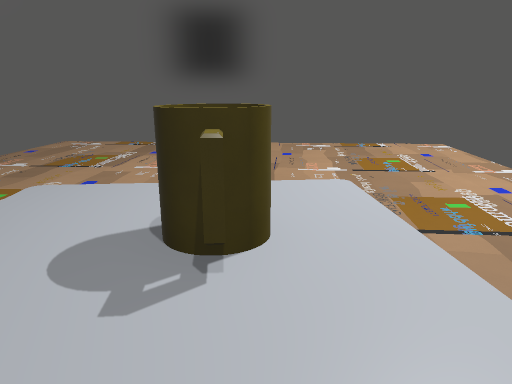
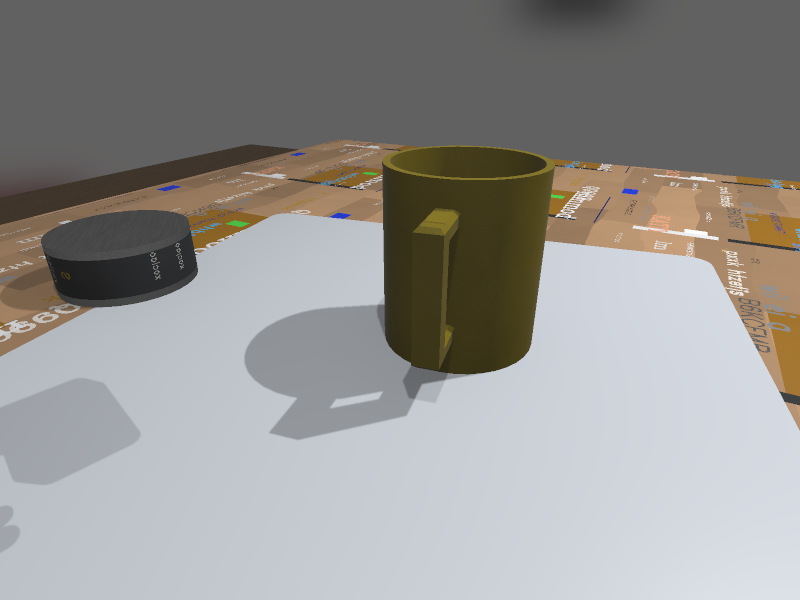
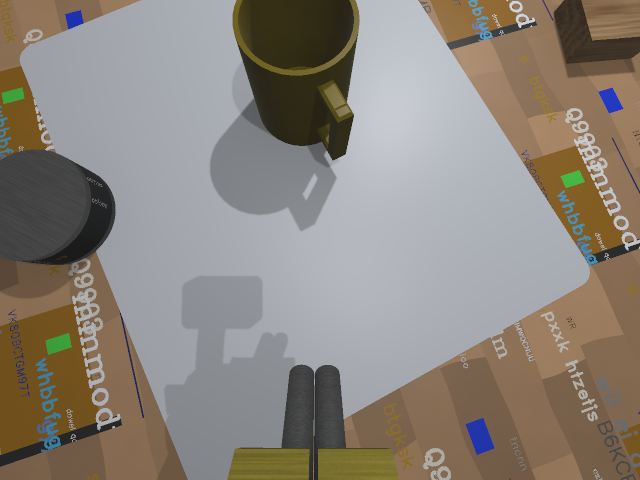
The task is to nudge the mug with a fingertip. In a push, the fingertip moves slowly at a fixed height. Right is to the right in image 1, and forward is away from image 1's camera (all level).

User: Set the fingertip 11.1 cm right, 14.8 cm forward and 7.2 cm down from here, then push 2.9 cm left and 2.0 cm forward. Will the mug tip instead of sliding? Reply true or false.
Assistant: false
